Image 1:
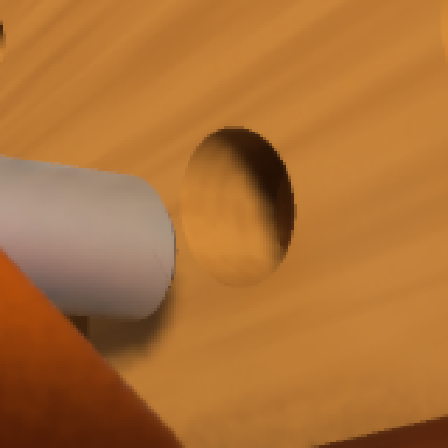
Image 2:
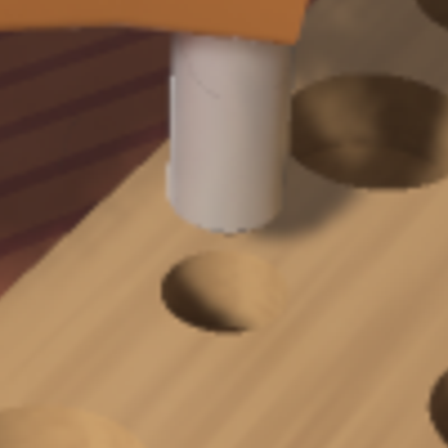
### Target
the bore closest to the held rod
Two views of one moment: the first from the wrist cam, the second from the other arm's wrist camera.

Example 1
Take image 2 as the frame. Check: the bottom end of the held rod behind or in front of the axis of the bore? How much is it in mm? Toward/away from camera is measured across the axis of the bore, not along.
behind, 8 mm
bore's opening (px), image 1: (233, 205)
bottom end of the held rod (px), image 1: (141, 248)
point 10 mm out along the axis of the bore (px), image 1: (161, 194)
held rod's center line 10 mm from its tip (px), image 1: (67, 238)
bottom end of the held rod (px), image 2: (226, 206)
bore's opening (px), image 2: (225, 291)
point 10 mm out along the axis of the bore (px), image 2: (227, 236)
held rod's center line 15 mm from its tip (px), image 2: (230, 120)
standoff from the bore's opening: 9 mm
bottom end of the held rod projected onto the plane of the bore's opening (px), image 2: (223, 257)
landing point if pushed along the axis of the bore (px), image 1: (207, 256)
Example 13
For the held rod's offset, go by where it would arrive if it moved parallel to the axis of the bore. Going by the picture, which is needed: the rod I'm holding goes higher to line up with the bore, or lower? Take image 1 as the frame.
higher
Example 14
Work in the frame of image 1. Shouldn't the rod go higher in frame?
Yes
